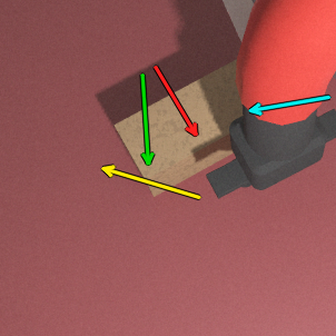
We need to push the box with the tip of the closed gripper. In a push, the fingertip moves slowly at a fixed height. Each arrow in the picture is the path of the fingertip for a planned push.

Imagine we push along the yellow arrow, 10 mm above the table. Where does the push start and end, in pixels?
From (198, 197) to (103, 168)

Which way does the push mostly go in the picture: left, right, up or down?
left

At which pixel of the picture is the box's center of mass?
(194, 129)

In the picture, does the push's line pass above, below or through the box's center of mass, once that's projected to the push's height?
Below it

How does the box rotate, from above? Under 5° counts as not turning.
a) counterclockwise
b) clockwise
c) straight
b
